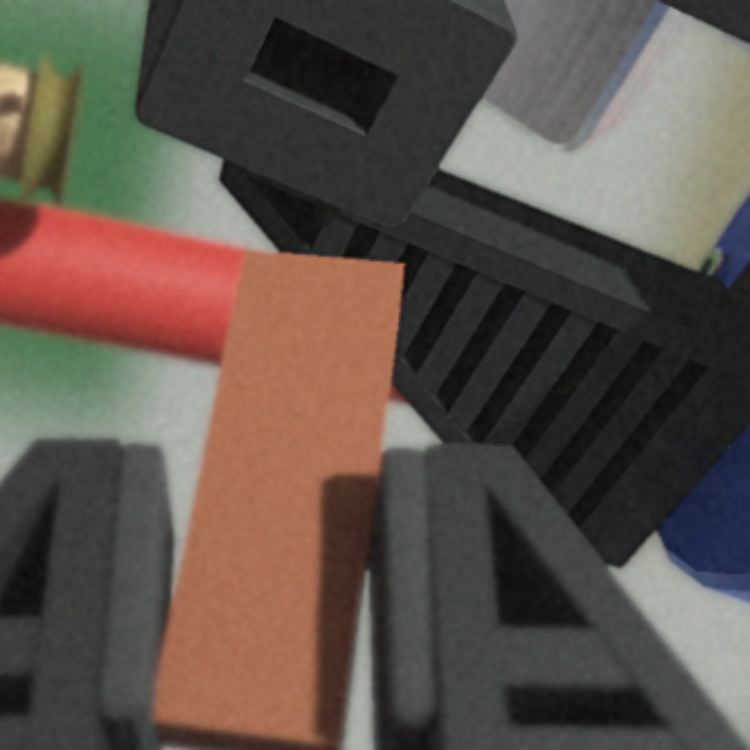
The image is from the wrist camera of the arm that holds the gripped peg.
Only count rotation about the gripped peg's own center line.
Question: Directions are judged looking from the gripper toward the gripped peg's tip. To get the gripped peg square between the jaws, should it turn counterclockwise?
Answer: No

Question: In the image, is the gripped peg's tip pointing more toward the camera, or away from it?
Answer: Away

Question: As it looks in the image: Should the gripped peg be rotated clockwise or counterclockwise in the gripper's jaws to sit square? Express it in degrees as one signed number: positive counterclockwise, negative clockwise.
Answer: -3

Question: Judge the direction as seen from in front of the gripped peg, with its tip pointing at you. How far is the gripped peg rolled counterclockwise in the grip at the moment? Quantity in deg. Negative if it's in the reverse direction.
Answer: -3
